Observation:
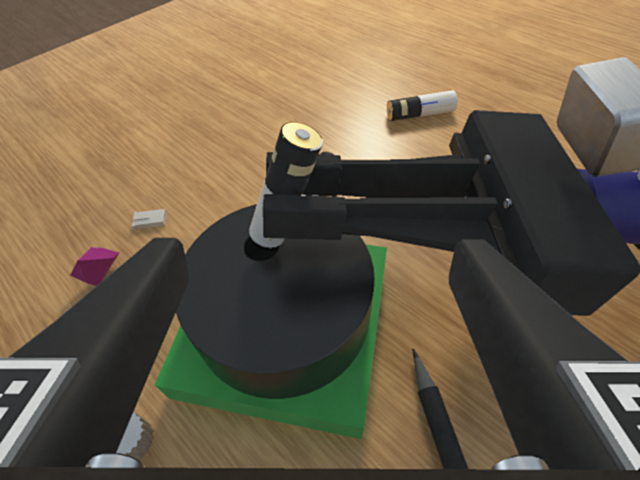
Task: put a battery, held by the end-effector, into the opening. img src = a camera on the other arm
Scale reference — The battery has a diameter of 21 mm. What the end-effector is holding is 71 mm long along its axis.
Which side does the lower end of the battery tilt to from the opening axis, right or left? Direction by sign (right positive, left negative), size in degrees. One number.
-22
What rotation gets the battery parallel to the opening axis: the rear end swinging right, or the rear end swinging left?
Left
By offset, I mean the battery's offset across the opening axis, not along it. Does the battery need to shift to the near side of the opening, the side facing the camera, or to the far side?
far
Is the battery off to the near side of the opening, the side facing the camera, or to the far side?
near
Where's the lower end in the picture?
(266, 233)
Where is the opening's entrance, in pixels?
(261, 245)
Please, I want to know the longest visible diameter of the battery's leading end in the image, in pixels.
36 px
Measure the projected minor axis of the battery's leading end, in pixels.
25 px
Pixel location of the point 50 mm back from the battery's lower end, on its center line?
(290, 168)
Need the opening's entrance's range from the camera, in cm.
25.2 cm
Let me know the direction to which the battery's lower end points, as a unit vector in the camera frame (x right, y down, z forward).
[-0.33, 0.65, 0.69]
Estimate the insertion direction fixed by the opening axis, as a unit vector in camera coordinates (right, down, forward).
[0.04, 0.61, 0.79]
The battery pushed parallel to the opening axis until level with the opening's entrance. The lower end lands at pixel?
(269, 246)
